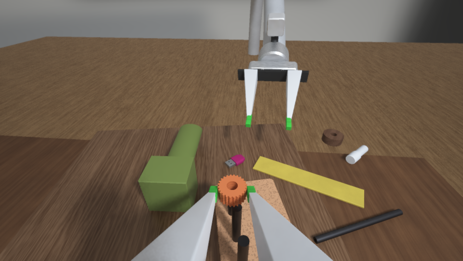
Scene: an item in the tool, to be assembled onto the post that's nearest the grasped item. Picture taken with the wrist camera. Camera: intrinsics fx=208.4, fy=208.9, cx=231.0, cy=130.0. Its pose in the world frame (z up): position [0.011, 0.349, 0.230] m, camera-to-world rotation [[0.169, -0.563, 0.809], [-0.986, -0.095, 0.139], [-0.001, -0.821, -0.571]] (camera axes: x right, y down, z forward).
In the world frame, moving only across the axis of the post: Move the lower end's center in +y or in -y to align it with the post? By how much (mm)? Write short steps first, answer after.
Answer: Move right ≈ 4.2 mm, along [0.15, -0.99, 0.00]
Move away from the camera ≈ -1.9 mm, along [0.99, 0.15, 0.00]
y: 4.2 × -0.99 + -1.9 × 0.15 = -4.4 mm
Answer: -y, 4.4 mm
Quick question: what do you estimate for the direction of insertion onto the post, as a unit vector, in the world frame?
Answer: [0.00, 0.00, -1.00]
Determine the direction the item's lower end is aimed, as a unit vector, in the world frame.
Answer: [0.00, 0.00, -1.00]
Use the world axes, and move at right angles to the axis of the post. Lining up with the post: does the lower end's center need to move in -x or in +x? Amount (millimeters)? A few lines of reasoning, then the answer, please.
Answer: Move right ≈ 4.2 mm, along [0.15, -0.99, 0.00]
Move away from the camera ≈ -1.9 mm, along [0.99, 0.15, 0.00]
x: 4.2 × 0.15 + -1.9 × 0.99 = -1.3 mm
Answer: -x, 1.3 mm
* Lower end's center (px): [232, 194]
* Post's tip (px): [236, 207]
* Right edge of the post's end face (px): [242, 207]
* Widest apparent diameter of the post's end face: 10 px
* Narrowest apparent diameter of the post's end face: 9 px
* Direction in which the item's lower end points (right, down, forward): [0.00, 0.82, 0.57]
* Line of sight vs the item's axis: 38°
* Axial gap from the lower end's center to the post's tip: 14.4 mm
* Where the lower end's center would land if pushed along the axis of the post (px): [232, 205]
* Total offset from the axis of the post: 4.6 mm
